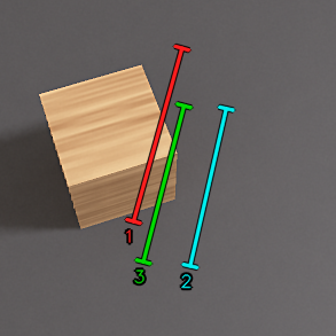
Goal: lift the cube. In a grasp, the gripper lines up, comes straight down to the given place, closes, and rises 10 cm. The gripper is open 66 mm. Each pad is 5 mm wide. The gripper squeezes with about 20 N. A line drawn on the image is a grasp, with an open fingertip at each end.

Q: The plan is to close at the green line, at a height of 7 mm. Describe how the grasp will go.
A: It slips out as the fingers close.
